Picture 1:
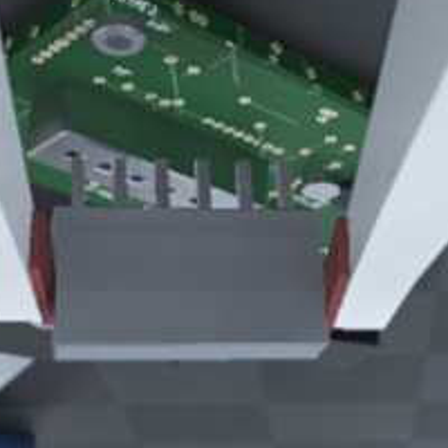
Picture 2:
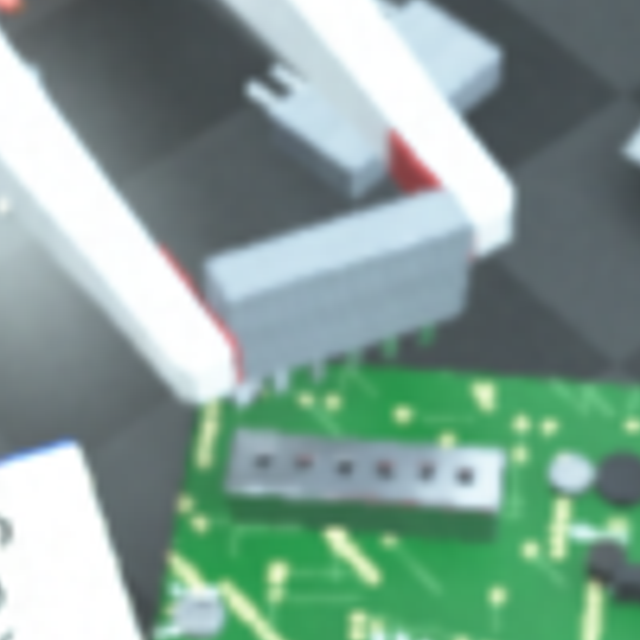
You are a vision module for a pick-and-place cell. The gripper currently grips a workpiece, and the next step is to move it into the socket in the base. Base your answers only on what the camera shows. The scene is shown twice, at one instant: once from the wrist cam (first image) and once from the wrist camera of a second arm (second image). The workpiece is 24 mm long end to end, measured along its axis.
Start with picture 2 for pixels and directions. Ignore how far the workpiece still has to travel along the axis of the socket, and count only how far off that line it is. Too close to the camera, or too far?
Too far.
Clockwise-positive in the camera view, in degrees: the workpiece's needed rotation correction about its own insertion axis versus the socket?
31.0°
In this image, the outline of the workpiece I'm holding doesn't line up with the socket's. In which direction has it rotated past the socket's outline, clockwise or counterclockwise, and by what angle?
Counterclockwise, 31.0°.
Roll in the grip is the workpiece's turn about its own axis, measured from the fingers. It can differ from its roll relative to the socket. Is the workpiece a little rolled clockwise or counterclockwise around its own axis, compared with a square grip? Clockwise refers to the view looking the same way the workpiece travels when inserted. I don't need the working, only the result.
Clockwise
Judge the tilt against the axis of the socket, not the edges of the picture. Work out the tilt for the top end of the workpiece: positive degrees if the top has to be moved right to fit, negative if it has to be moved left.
-5.2°
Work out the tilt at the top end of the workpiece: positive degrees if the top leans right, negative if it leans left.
+5.2°
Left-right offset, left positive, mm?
3.3 mm
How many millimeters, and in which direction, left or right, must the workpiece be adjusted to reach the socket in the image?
3.3 mm, right
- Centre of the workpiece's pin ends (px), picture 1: (181, 162)
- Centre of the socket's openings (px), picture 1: (152, 186)
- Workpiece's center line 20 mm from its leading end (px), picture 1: (189, 318)
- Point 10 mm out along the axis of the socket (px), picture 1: (150, 255)
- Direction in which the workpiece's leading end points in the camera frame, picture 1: [-0.05, -0.94, 0.34]
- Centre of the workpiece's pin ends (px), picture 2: (333, 369)
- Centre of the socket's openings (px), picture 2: (365, 468)
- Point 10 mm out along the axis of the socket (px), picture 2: (363, 420)
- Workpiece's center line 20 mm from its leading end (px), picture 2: (341, 263)
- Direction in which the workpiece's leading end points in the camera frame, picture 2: [-0.08, 0.43, 0.90]
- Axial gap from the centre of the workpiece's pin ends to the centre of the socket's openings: 3.0 mm
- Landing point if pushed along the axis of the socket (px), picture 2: (334, 383)
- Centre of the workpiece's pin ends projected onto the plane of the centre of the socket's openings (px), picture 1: (181, 140)
